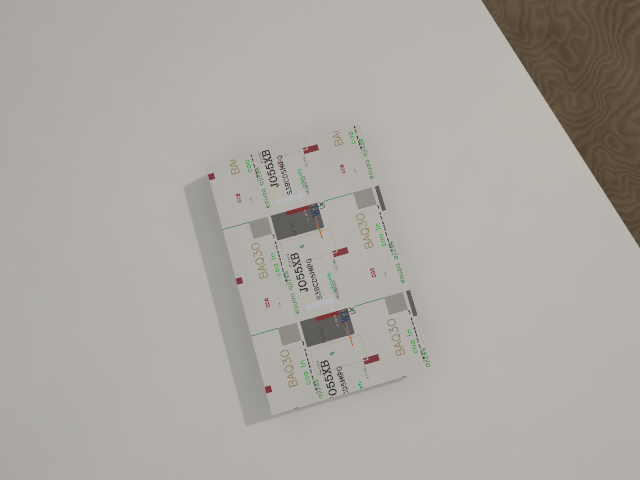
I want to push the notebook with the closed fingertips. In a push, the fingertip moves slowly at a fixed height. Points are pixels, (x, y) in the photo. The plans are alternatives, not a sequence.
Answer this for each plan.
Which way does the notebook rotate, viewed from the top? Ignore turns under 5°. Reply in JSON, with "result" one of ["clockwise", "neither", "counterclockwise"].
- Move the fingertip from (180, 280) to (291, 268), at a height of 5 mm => {"result": "neither"}
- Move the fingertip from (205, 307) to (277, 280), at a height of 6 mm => {"result": "neither"}
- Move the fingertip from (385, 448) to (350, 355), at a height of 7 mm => {"result": "neither"}
